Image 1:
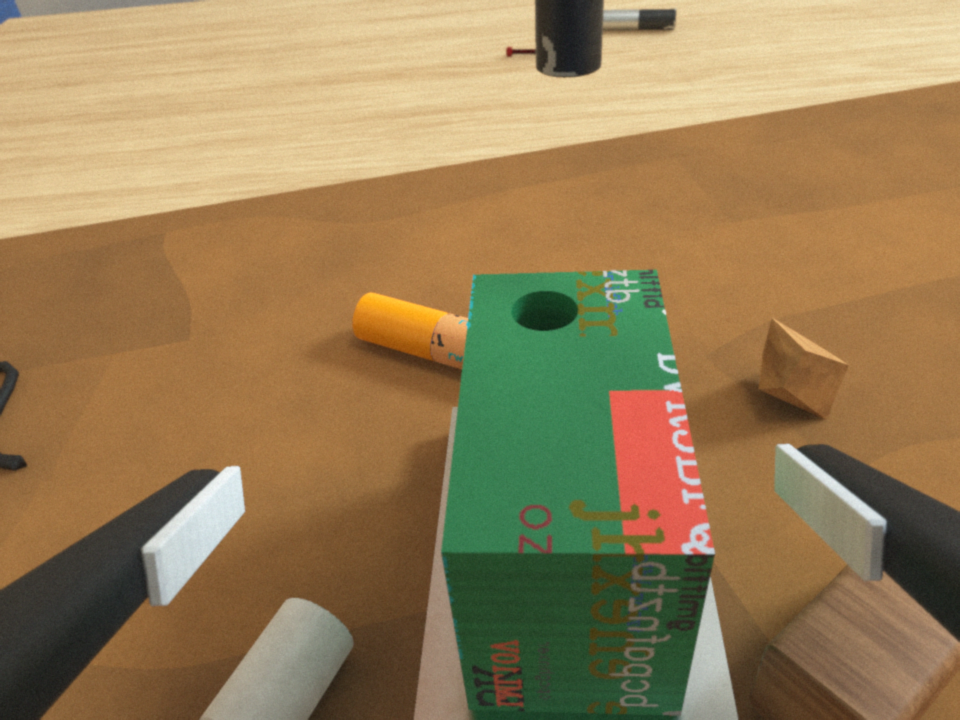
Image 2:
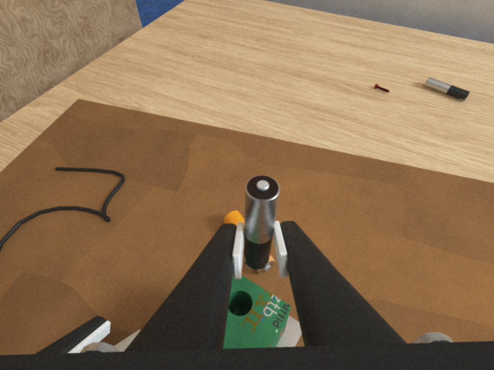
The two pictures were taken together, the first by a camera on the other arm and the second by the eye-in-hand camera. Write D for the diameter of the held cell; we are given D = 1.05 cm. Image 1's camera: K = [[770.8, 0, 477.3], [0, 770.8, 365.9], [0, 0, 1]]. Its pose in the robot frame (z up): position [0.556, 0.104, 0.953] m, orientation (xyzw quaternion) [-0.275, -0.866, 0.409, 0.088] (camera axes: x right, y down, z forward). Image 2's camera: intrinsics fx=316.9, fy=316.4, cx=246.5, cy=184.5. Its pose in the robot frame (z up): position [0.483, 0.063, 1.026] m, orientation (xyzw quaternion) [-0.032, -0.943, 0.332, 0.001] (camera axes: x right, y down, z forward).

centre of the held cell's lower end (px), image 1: (568, 68)
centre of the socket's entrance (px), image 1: (544, 310)
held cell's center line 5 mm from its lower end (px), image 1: (568, 35)
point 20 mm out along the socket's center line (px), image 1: (542, 216)
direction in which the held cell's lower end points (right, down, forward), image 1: [0.06, 0.79, 0.61]
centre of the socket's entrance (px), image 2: (239, 303)
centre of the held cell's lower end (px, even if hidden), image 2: (256, 257)
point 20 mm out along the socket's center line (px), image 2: (238, 288)
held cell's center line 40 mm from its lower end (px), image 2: (261, 195)
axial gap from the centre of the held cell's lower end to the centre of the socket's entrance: 42 mm
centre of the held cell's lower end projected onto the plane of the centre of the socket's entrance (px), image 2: (255, 295)
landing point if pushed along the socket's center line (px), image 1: (567, 286)
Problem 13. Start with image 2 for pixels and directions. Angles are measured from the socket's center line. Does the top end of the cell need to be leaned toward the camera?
Yes
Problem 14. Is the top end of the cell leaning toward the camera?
No
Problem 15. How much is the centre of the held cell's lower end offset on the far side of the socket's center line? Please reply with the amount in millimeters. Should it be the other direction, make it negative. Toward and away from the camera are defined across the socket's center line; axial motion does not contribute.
4
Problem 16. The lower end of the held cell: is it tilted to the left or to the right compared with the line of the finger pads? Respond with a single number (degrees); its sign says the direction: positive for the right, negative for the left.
-4
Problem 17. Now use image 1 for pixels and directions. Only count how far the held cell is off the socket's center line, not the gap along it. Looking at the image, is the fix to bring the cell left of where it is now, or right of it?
The fix is to bring it left.
